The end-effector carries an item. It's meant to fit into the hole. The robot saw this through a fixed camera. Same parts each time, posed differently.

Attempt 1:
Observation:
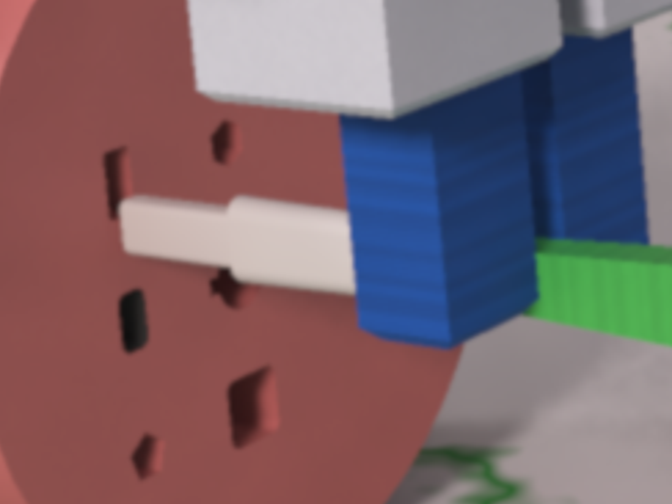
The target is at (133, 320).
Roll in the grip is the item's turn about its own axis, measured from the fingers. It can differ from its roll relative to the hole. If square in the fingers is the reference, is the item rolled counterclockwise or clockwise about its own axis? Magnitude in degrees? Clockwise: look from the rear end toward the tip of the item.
0°

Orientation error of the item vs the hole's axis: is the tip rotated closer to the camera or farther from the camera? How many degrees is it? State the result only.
0°

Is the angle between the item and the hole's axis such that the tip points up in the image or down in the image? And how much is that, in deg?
0°

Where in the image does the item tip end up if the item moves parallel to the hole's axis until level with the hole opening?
(128, 223)

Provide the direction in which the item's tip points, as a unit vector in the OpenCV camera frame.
[-0.81, -0.04, 0.58]

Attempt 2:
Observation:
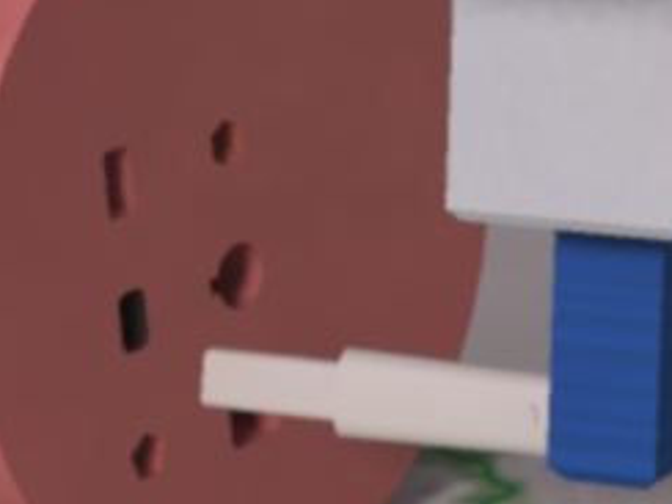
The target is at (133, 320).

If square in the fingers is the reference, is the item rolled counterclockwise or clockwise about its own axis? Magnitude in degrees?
Clockwise, 5°

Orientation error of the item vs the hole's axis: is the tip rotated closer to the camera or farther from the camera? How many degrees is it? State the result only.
Closer, 14°

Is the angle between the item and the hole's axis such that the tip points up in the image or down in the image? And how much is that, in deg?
Down, 2°

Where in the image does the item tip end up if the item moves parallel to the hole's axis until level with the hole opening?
(128, 362)

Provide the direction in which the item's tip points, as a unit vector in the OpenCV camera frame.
[-0.93, -0.05, 0.35]

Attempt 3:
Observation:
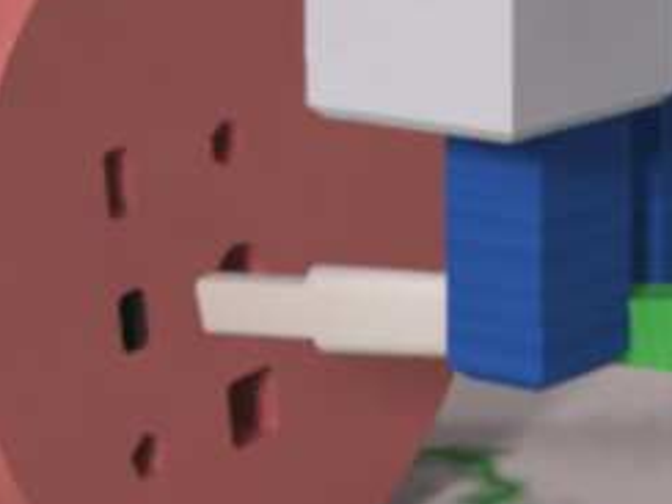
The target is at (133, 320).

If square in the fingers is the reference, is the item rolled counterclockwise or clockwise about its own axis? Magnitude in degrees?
Counterclockwise, 7°

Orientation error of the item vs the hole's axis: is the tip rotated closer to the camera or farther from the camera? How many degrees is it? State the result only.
Farther, 1°

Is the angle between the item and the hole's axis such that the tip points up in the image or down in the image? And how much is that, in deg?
Down, 4°

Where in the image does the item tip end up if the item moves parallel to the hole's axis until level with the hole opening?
(129, 290)

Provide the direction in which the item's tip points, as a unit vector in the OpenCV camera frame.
[-0.81, 0.03, 0.59]

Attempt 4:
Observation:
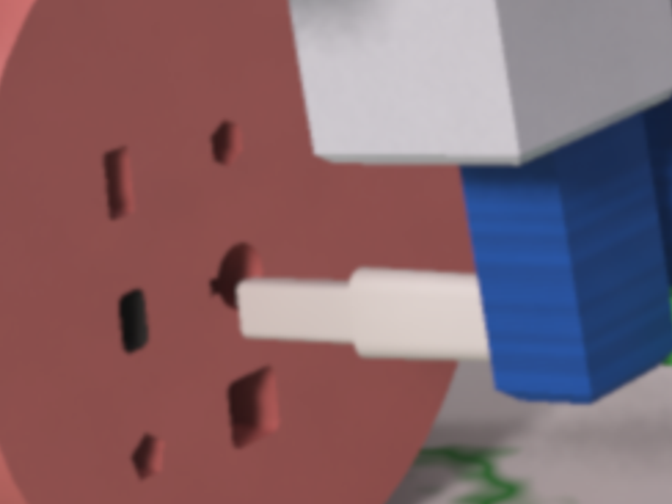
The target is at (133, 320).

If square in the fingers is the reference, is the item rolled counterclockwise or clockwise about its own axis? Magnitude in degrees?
Clockwise, 5°

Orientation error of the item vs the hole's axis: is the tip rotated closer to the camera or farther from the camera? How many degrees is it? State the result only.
Farther, 2°

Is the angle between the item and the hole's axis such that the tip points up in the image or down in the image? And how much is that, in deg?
Down, 4°

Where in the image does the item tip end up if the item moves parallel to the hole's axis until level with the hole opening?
(130, 289)

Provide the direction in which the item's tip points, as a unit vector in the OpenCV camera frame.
[-0.81, 0.04, 0.59]

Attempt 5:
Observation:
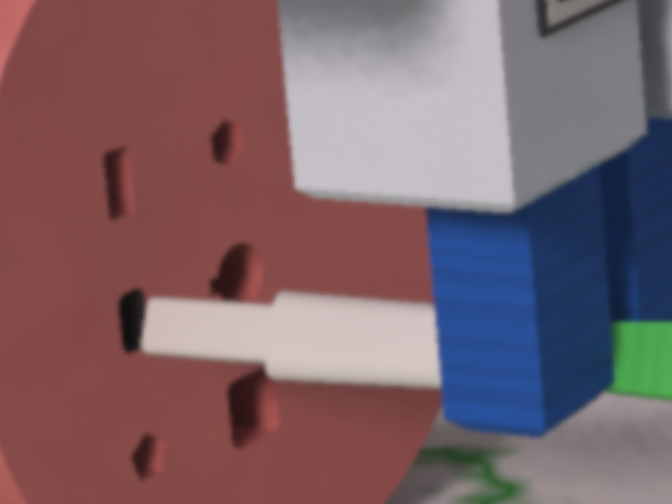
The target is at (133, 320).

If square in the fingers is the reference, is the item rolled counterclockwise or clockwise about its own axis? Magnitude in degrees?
Clockwise, 27°

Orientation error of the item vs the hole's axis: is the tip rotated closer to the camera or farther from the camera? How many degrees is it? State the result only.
Closer, 8°

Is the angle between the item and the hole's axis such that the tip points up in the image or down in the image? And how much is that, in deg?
Down, 4°

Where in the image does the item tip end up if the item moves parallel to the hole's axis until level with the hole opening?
(113, 320)

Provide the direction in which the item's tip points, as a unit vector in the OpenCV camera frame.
[-0.90, 0.00, 0.44]
